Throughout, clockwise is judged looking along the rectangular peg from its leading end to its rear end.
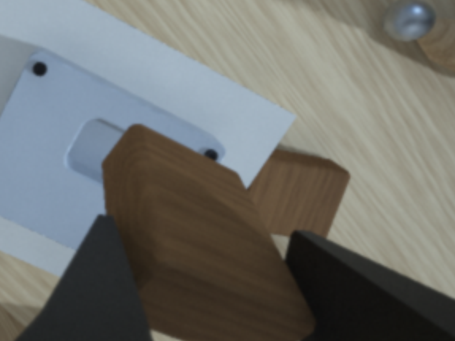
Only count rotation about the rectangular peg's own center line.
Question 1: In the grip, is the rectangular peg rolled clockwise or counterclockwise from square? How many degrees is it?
25° counterclockwise

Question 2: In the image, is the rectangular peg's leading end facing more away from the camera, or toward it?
Away
